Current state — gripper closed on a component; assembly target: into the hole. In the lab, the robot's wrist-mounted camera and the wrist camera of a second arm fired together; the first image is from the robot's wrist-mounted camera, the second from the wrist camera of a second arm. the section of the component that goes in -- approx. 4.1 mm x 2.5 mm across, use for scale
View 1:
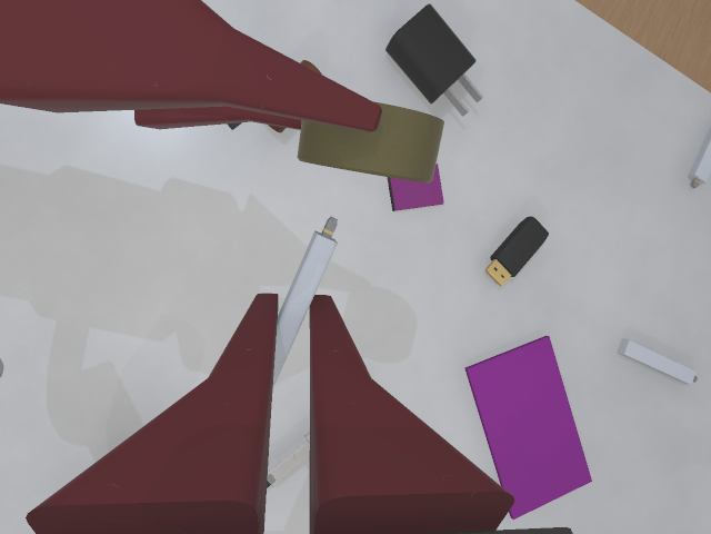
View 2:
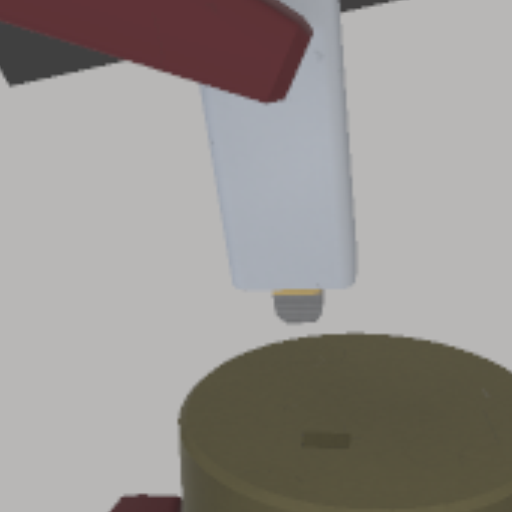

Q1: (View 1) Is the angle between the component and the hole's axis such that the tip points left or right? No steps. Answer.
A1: right
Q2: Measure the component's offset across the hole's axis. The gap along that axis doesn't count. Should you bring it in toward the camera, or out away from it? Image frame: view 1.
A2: Out away from it
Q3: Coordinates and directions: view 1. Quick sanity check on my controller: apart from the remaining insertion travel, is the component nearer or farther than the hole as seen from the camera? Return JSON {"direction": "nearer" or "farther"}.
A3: {"direction": "nearer"}
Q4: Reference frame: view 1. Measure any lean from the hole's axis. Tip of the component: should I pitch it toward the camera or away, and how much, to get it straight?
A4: Toward, 6°
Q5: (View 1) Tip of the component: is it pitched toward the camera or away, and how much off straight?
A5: Away, 6°
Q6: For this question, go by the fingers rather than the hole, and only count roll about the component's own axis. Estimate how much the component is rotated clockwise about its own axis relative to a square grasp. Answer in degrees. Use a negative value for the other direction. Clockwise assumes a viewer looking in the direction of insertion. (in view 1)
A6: 1
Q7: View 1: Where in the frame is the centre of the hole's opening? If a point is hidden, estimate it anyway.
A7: (343, 168)
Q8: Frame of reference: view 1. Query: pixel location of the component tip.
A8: (334, 217)
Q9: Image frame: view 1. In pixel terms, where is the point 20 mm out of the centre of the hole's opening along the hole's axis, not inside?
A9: (332, 241)
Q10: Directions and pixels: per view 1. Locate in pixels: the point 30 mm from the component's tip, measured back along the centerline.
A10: (290, 317)
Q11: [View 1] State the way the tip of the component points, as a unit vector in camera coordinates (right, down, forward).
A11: [0.41, -0.90, -0.12]
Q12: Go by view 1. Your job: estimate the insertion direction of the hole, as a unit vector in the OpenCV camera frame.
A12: [0.16, -0.95, -0.25]
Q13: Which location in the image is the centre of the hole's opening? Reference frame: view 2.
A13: (326, 440)
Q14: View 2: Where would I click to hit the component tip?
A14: (301, 317)
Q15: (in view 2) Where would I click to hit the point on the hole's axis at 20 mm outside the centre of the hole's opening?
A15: (330, 243)
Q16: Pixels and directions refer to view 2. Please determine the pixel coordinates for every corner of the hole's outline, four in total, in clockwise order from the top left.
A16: (303, 431), (350, 433), (349, 449), (301, 447)
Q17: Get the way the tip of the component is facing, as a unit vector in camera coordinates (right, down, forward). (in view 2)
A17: [-0.03, 0.69, 0.72]
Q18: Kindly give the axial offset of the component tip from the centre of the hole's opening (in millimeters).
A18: 13.1 mm
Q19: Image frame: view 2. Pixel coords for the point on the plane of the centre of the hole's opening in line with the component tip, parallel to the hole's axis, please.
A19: (300, 442)
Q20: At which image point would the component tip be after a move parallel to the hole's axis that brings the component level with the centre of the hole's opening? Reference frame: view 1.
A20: (341, 168)
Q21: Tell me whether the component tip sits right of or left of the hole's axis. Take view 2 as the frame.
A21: left
